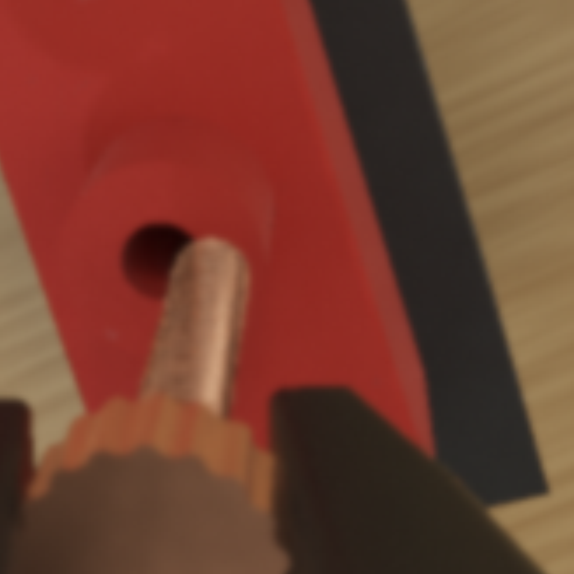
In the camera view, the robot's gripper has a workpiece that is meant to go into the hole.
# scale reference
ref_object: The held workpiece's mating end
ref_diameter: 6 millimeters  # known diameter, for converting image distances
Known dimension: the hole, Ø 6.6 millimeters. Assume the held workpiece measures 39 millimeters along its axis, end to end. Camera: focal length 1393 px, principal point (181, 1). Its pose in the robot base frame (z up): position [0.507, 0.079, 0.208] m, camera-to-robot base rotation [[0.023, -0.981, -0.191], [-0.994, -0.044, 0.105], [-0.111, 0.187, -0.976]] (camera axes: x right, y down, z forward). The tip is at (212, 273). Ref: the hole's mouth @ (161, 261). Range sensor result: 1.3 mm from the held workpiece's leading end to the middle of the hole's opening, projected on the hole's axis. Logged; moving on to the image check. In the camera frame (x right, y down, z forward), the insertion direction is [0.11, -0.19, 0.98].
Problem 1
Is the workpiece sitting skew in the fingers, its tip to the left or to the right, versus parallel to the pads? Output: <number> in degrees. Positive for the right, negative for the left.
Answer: 8.1
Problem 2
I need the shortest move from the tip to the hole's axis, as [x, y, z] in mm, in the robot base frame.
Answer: [0.2, 4.1, 0.0]
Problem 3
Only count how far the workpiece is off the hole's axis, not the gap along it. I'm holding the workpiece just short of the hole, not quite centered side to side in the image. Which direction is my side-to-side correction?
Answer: Leftward.
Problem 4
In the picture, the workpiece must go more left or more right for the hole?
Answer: More left
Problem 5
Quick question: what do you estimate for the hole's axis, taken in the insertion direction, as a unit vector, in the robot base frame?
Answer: [0.00, 0.00, -1.00]
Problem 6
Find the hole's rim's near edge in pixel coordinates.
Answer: (172, 223)
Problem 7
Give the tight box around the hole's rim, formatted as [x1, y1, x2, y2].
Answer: [120, 222, 203, 300]
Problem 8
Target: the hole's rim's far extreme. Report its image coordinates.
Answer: (151, 299)
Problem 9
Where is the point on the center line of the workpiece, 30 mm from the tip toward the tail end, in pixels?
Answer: (168, 478)
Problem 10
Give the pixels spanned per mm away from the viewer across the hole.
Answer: 11.9
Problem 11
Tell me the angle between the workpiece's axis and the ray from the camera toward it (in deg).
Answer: 23.1°
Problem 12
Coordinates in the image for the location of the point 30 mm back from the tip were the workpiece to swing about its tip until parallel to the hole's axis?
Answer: (164, 472)
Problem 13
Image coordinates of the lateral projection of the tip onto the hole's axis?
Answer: (159, 267)
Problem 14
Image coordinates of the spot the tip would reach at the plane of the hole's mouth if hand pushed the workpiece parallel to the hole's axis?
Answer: (213, 267)
